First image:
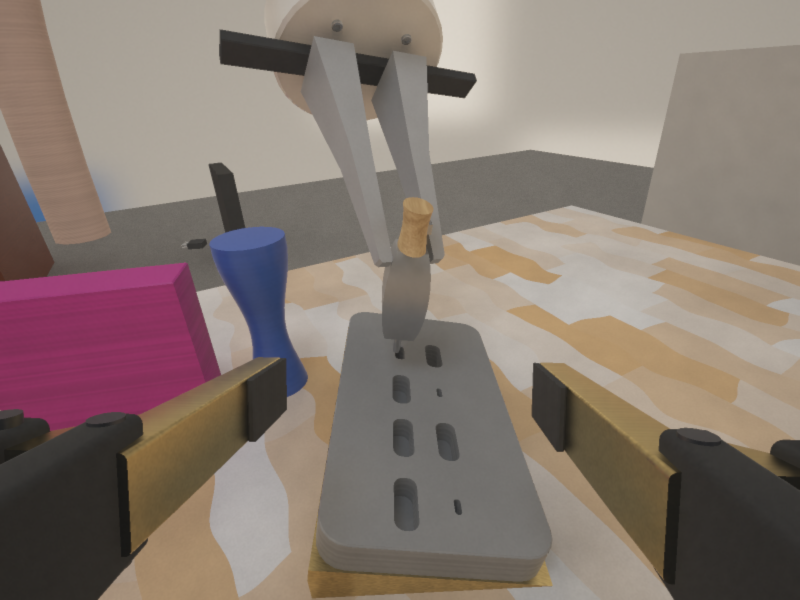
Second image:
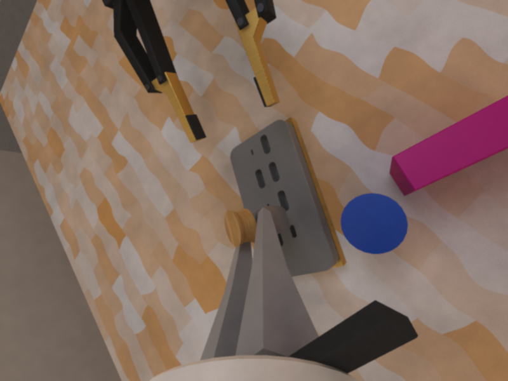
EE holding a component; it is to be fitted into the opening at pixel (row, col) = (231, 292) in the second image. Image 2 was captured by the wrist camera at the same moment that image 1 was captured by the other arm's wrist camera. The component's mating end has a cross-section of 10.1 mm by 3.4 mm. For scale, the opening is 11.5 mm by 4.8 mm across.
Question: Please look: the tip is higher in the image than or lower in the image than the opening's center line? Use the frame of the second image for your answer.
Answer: higher

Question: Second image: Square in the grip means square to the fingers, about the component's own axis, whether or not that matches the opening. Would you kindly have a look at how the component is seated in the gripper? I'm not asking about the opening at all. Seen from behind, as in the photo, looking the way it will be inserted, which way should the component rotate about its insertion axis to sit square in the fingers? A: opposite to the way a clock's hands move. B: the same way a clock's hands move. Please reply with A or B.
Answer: A

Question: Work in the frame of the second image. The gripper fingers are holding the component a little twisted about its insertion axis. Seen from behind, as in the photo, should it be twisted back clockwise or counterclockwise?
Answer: Counterclockwise

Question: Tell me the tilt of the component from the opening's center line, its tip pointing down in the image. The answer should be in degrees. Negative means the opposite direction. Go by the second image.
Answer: 1

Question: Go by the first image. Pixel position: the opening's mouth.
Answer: (399, 352)

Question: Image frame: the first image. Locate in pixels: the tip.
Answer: (395, 348)

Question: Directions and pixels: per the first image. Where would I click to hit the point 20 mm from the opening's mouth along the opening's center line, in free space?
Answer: (405, 318)

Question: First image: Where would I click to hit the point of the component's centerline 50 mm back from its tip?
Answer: (410, 250)

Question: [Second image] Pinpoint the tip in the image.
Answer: (287, 219)

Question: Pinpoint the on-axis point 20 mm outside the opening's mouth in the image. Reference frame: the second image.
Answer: (281, 234)

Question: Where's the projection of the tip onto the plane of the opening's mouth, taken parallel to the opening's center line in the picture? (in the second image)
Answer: (292, 218)

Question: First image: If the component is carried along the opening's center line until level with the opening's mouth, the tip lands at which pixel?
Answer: (392, 364)

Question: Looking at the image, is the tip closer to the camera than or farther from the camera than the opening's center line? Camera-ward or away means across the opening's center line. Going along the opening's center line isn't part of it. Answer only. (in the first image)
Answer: closer

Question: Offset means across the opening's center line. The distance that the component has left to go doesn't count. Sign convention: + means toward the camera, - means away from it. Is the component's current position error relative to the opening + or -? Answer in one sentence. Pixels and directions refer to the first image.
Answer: The error is +.
